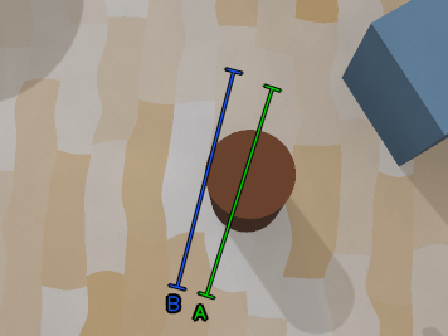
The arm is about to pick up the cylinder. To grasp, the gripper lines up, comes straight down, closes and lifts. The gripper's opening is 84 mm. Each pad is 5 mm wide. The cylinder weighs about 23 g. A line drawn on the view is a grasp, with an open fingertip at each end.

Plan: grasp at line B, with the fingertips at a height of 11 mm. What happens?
It slips out as the fingers close.
